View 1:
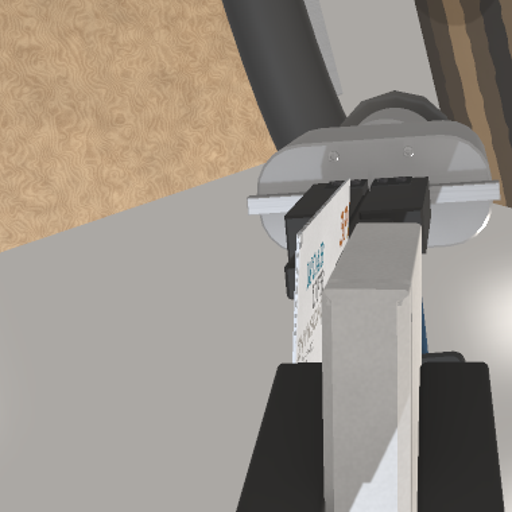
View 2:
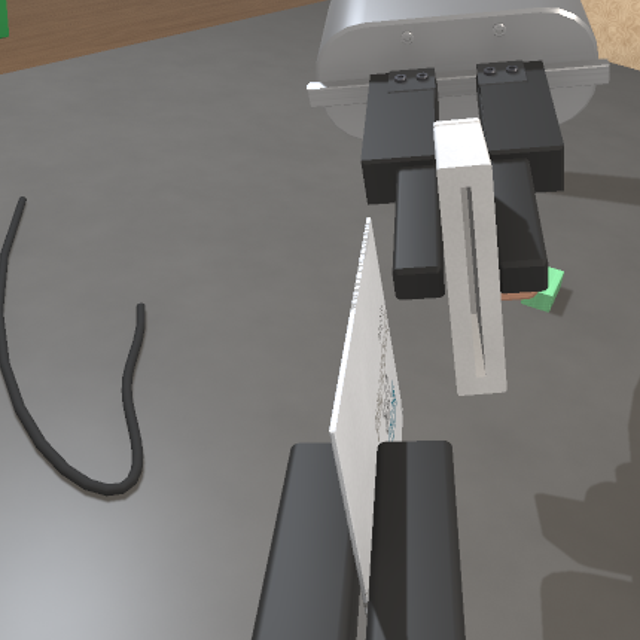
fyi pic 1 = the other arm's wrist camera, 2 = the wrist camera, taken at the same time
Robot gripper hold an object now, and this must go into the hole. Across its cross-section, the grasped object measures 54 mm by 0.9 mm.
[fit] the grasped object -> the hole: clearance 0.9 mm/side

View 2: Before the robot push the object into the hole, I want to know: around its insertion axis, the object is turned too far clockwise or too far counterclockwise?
Too far counterclockwise
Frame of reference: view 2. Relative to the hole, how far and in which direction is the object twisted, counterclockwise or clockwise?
It's twisted 2° counterclockwise.
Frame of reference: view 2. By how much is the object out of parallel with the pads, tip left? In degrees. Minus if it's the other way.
-1
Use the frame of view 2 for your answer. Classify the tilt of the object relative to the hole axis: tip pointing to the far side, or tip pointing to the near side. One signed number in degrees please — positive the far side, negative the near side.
3
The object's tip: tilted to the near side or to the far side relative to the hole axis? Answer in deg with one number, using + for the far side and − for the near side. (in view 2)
3
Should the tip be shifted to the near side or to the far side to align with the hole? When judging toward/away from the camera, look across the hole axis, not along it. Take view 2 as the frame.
Near side
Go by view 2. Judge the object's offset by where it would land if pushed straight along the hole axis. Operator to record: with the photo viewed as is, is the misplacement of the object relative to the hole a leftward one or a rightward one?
Leftward
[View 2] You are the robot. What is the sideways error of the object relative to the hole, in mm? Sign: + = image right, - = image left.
-22.7 mm
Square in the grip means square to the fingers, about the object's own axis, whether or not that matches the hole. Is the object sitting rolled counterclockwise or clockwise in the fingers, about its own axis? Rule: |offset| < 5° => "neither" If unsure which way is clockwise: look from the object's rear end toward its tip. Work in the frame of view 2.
Counterclockwise
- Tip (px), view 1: (294, 351)
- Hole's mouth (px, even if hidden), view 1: (389, 378)
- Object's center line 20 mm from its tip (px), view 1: (310, 322)
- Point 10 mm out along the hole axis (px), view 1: (393, 358)
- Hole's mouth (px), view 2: (473, 286)
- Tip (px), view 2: (385, 318)
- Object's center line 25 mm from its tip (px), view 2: (380, 371)
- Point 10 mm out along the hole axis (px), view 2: (476, 305)
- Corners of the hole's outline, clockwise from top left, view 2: (460, 187), (471, 186), (485, 376), (476, 377)
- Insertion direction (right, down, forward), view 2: [0.01, -0.37, 0.93]
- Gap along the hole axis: 12.6 mm
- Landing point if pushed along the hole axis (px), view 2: (387, 294)
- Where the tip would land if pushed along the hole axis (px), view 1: (281, 376)
